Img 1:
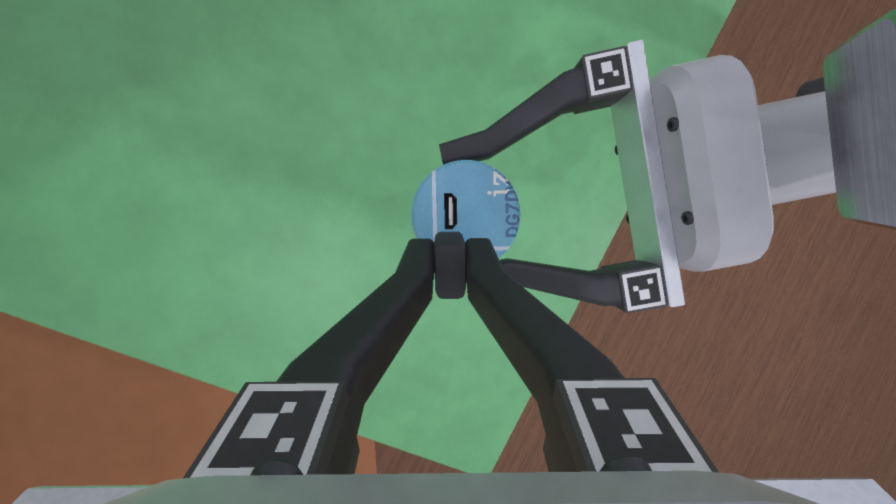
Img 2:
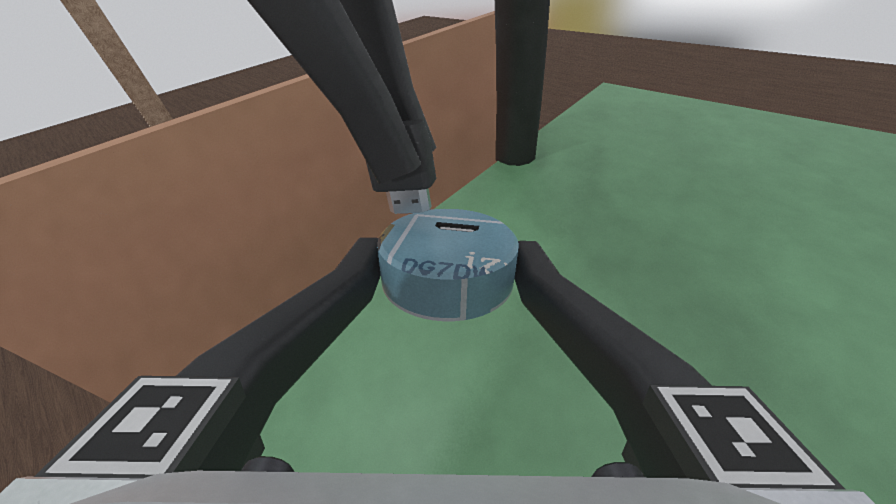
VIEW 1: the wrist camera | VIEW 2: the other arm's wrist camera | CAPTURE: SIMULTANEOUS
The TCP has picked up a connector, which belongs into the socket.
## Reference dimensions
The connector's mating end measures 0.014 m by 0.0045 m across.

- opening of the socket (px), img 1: (450, 211)
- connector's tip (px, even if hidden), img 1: (448, 252)
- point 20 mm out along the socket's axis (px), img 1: (451, 209)
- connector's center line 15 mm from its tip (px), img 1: (449, 261)
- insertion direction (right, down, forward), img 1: [0.00, -0.07, 1.00]
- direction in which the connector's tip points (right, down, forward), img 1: [-0.02, -0.20, 0.98]
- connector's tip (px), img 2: (410, 210)
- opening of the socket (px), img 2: (456, 227)
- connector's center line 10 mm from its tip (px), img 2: (404, 182)
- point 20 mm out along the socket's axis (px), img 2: (458, 168)
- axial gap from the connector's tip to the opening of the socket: 4.0 mm
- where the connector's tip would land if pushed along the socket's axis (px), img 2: (410, 221)
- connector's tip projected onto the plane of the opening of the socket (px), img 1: (448, 251)
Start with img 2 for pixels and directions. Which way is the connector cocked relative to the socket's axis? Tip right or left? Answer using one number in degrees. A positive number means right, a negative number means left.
8
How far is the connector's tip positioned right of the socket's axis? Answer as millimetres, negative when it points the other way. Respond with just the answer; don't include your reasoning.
-15.6
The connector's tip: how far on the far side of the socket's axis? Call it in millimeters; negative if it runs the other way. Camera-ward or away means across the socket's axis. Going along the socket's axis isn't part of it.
4.8
